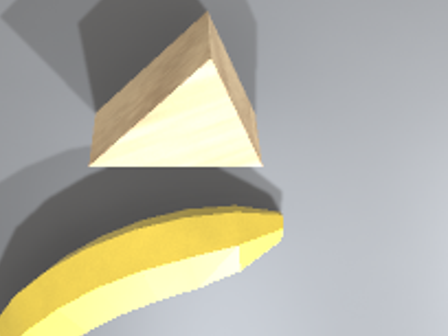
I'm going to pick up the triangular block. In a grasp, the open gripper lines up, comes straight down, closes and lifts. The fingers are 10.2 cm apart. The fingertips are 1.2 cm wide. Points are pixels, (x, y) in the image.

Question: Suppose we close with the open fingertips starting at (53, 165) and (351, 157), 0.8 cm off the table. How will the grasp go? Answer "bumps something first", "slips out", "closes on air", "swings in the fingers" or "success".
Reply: closes on air
